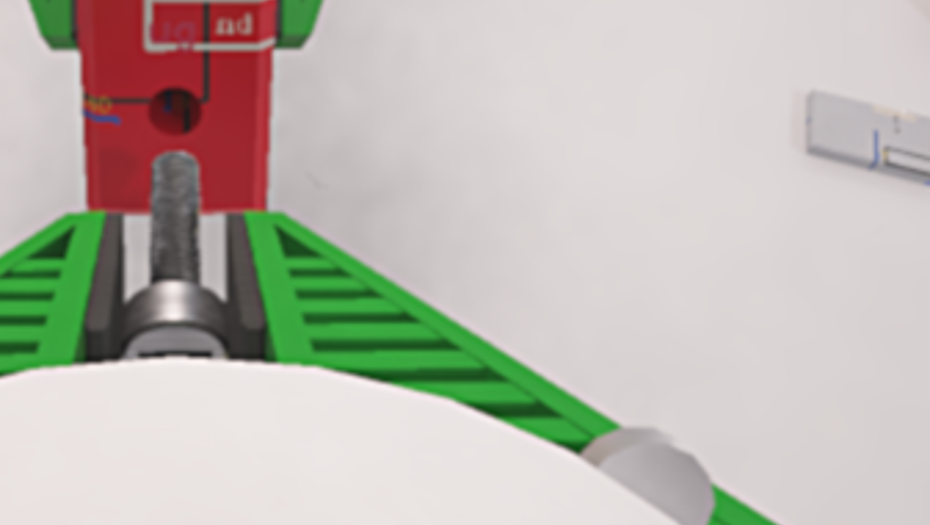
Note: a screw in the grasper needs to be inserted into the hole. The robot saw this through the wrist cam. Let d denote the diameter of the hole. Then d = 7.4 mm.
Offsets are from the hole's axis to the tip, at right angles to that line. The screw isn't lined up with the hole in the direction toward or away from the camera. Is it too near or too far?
Too far
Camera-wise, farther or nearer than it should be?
Farther
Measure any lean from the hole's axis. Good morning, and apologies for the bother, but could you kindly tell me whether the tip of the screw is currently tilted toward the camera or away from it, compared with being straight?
Toward
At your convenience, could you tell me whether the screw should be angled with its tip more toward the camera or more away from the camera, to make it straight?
Away
